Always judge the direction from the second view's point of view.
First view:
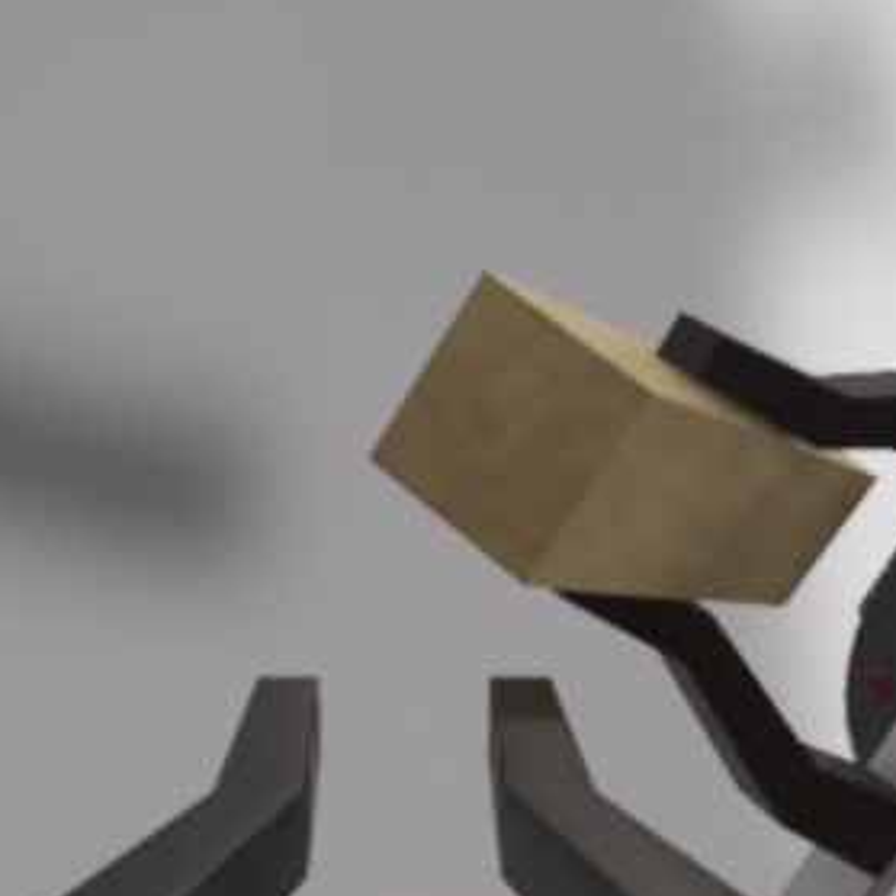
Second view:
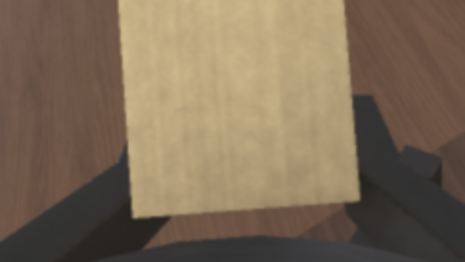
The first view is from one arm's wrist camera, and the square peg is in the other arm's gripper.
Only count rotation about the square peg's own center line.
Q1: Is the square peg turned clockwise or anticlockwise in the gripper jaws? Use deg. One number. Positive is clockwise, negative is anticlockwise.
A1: -4
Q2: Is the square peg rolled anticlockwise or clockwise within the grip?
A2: Anticlockwise
